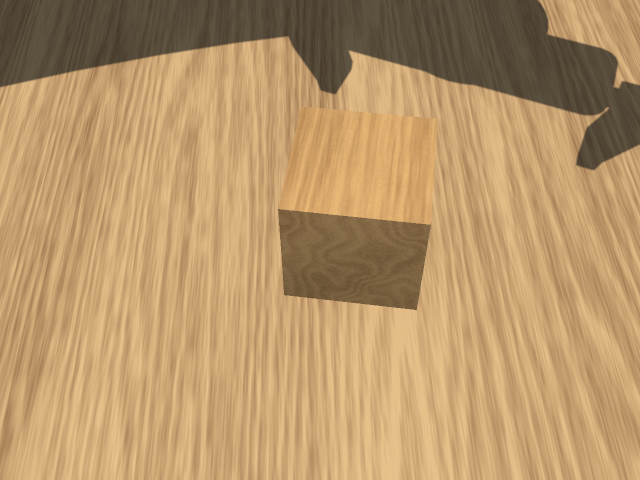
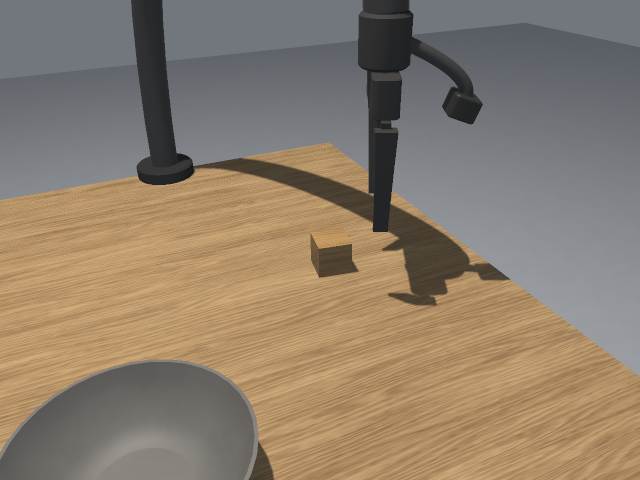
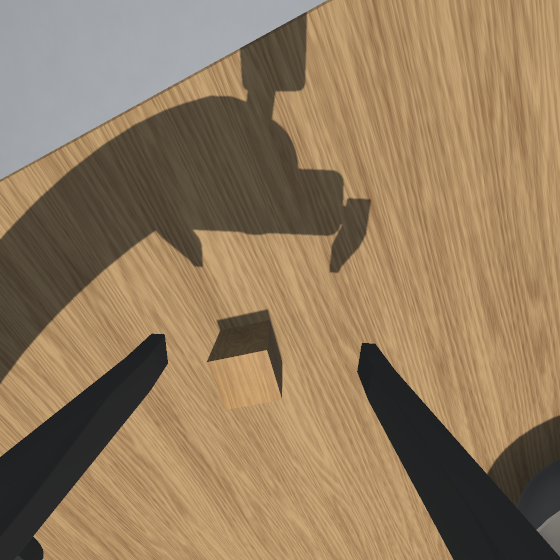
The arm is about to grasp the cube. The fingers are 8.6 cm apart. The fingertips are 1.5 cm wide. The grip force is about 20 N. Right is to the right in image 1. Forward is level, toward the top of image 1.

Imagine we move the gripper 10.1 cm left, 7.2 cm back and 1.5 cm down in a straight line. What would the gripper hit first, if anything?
Nothing
